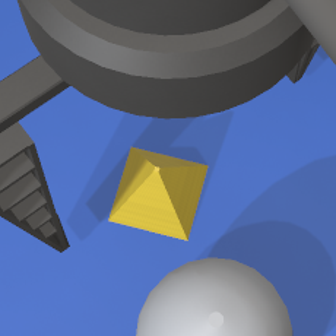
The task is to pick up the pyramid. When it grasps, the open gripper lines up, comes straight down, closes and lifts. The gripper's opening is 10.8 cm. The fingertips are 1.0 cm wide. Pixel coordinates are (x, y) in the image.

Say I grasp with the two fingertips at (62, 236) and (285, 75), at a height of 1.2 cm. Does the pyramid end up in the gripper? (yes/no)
no
